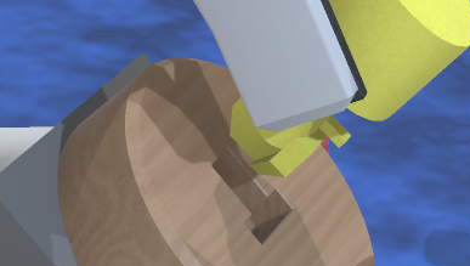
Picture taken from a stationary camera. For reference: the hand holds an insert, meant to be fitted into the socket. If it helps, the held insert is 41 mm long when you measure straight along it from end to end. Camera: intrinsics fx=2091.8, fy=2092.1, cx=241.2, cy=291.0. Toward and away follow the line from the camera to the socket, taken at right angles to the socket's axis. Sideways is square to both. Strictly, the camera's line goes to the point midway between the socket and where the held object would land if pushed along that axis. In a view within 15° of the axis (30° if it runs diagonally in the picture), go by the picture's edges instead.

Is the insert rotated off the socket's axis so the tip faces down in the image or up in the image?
Down
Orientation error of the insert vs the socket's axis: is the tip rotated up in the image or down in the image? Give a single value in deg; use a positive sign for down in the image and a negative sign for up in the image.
4
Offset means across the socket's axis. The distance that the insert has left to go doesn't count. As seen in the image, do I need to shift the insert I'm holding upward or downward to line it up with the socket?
downward
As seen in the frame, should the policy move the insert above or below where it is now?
Below
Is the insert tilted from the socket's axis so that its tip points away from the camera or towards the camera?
Towards
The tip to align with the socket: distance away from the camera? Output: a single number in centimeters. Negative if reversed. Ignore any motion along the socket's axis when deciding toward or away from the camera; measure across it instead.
0.0
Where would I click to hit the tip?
(249, 148)
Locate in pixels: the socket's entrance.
(249, 191)
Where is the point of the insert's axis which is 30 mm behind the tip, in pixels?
(375, 33)
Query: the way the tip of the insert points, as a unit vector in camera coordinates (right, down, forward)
[-0.65, 0.56, 0.51]
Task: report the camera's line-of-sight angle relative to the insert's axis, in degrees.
62°
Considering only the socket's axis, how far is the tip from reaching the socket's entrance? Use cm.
0.5 cm
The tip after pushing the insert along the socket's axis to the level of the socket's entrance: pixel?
(228, 165)
